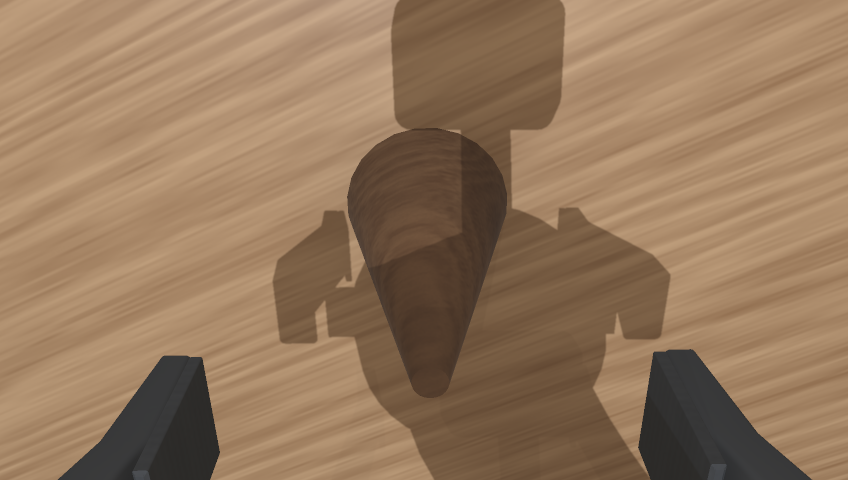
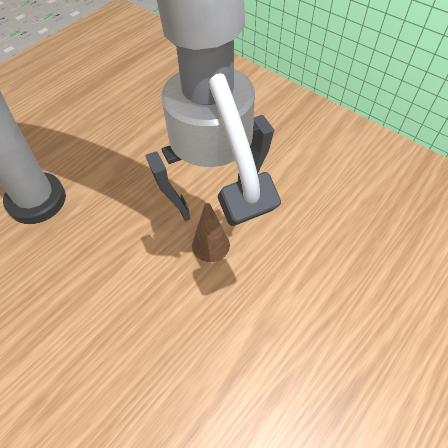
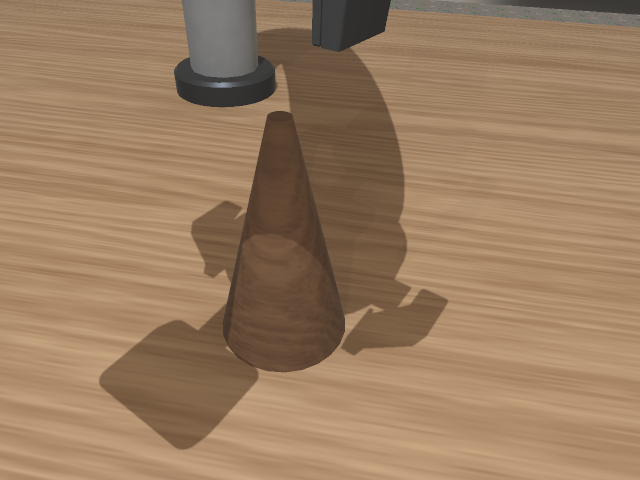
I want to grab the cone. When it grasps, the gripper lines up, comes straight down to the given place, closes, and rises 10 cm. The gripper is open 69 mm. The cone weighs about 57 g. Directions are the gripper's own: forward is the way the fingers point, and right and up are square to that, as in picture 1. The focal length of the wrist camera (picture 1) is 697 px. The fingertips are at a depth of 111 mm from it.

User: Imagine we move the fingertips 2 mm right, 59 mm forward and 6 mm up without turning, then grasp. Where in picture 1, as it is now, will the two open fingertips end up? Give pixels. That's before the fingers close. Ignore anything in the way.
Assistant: (287, 217) and (584, 214)

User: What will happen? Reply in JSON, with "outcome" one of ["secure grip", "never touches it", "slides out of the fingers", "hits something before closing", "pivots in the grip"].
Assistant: {"outcome": "never touches it"}

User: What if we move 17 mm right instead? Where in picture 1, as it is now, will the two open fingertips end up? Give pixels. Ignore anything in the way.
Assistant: (320, 404) and (752, 398)
